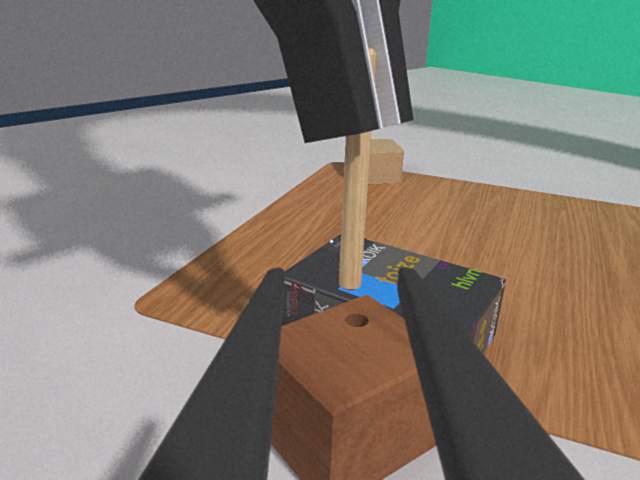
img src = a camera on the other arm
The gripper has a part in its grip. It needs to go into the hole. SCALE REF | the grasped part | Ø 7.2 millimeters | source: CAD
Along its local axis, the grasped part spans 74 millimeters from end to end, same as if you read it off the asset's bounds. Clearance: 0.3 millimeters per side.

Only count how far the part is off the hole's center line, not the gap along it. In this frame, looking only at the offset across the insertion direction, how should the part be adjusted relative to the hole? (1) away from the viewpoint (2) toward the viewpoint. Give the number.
2

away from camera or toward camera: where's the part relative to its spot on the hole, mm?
away from camera, 2.1 mm

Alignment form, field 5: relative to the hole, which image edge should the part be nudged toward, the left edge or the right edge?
Right edge

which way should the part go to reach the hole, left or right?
right

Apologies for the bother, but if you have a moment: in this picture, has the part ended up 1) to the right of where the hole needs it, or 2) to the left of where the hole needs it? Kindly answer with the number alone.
2
